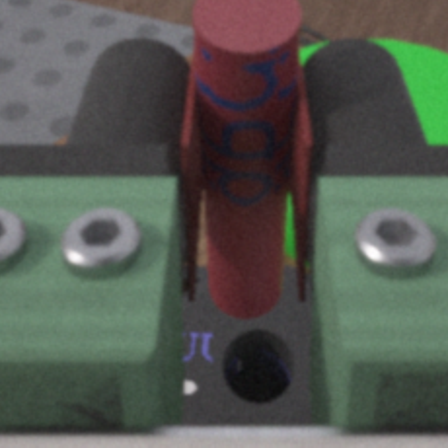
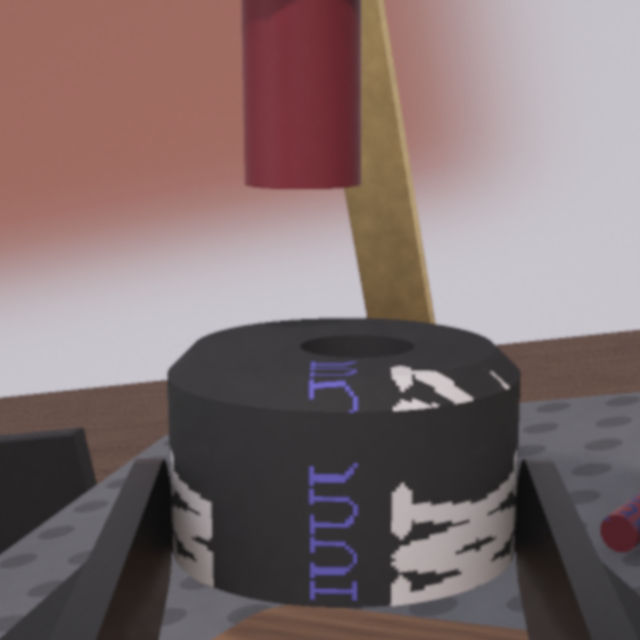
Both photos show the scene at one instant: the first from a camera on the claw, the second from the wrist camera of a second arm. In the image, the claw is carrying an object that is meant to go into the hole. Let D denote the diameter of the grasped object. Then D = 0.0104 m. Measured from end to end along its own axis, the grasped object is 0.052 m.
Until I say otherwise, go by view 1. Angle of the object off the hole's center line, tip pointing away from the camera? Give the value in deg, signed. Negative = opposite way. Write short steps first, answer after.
Tip at [245, 282]
50 mm back along its center line: [246, 30]
If it were straight, that would be at [246, 30]
The difference has a component of 0.0 px farther from the camera
At about 7.23 px/mm, that's 0.0 / 7.23 = 0.0 mm
Its tail end leans asin(0.0 / 50) = 0° that way
Final answer: 0

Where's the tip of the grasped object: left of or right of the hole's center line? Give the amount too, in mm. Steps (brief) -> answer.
Tip at [245, 282], hole at [258, 365]
Gap along the axis ≈ 15.1 mm
Pushed straight in, it lands at [245, 331]
Its miss has a component of 13.4 px left
Scale that way ≈ 6.61 px/mm
Offset = 13.4 / 6.61 = 2.0 mm
Final answer: Left, 2.0 mm

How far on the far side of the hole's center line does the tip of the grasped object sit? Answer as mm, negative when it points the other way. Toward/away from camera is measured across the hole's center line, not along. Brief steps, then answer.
View 1: tip at [245, 282], hole at [258, 365]
View 2: tip at [302, 184], hole at [357, 346]
Let g be the gap along the axis, d the offset away from view 1's camera, and s the offset to the right in view 1
s ≈ -2.0 mm
In view 1 it looks 10.3 mm out along the axis: 0.38 g + 0.93 d + 0.02 s = 10.3
In view 2 it looks 14.4 mm out along the axis: 0.98 g - 0.01 d + 0.2 s = 14.4
Solving: g = 15.2 mm, d = 4.9 mm
Final answer: 4.9
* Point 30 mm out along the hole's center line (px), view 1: [261, 262]
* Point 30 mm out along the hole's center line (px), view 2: [358, 9]
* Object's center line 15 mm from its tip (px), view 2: [301, 7]
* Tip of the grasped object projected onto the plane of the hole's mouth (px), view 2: [304, 350]
